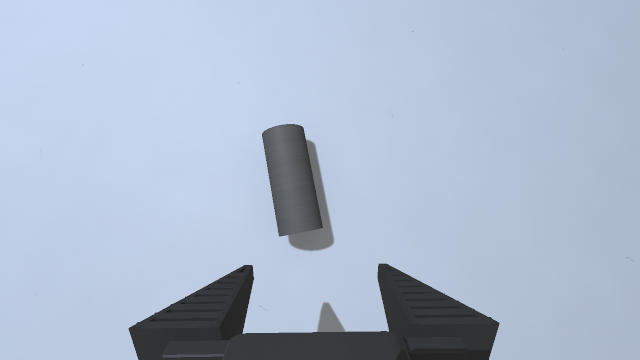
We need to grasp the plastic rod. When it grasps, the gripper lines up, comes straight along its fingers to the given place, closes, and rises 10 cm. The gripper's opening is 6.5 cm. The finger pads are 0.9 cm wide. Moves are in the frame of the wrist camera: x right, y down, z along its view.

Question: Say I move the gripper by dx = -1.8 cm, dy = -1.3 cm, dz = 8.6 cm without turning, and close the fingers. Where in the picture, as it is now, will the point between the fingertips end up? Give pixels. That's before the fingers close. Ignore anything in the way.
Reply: (295, 221)

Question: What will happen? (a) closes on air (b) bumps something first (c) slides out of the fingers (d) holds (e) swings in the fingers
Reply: d

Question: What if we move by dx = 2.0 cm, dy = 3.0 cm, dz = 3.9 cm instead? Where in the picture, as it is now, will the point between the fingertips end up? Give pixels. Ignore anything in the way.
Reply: (346, 296)

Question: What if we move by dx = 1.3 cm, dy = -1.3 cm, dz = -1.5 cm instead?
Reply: (342, 254)

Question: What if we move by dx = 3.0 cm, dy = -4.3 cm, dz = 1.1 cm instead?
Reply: (369, 188)

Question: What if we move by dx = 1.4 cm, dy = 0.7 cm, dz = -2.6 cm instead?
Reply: (347, 308)
